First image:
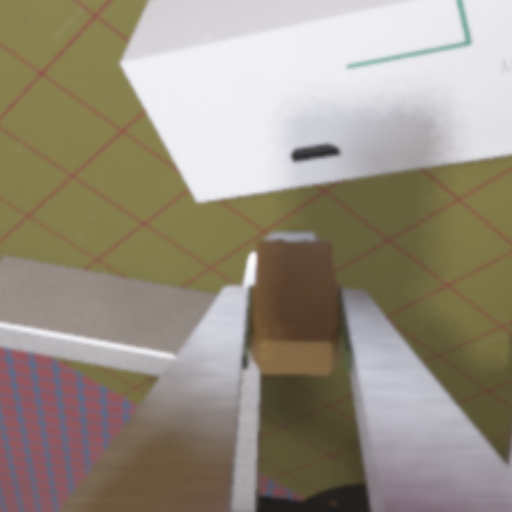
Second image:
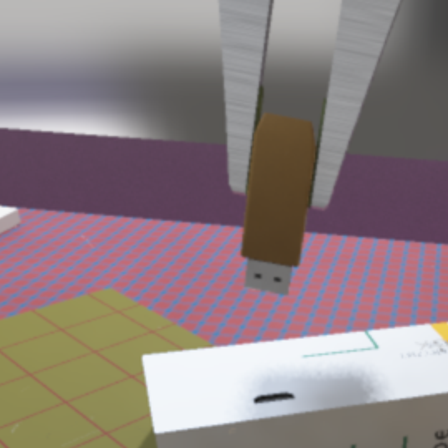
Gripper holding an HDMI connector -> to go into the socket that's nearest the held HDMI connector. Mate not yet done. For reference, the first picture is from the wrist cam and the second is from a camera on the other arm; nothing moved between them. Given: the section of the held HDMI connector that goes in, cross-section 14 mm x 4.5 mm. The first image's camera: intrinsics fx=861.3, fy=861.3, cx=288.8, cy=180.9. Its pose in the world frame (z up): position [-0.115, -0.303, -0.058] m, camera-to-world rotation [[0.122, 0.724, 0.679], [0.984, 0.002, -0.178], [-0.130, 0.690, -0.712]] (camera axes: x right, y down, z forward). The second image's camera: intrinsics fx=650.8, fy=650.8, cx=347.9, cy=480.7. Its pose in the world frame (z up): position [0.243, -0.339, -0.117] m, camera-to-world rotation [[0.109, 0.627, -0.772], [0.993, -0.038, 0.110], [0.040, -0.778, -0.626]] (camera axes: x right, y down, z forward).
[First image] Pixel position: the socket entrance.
(314, 152)

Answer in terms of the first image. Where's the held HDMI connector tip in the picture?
(292, 240)

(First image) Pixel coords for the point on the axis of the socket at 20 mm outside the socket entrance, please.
(306, 202)

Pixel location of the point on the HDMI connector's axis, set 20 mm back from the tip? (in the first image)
(293, 281)

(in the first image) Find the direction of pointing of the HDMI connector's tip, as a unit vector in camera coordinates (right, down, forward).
[-0.01, -0.40, 0.91]

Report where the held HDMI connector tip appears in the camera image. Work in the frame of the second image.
(266, 291)

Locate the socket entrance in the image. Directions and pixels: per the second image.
(273, 397)

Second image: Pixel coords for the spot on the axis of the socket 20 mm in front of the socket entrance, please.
(271, 345)

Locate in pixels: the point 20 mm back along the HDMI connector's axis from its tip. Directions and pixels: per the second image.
(275, 225)

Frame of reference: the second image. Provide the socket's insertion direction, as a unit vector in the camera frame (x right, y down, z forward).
[-0.04, 0.78, 0.63]

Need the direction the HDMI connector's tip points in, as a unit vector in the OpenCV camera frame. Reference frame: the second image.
[-0.17, 0.93, 0.31]

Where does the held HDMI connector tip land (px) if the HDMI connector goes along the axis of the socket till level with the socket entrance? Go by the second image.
(270, 391)

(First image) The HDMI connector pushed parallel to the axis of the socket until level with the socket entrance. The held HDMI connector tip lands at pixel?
(309, 142)

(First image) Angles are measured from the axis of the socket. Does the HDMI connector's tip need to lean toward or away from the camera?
It needs to lean toward the camera.

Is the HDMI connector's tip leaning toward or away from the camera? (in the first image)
It's leaning away from the camera.

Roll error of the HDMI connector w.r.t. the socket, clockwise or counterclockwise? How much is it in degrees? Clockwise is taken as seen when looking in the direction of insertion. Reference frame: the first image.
19.2 deg clockwise

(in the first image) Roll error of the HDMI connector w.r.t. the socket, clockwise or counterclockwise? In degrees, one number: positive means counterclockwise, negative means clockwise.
-19.2

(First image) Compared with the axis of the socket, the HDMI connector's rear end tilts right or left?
Right

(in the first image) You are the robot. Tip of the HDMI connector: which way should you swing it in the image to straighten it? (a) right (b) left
a

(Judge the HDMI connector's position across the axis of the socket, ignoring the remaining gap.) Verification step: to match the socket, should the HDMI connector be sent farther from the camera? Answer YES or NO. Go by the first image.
YES

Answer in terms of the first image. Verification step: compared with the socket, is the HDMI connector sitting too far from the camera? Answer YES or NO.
NO

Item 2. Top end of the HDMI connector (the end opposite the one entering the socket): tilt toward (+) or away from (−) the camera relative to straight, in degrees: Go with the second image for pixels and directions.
-19.4°

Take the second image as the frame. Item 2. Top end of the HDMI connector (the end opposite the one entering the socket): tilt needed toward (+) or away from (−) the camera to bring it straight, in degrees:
19.4°
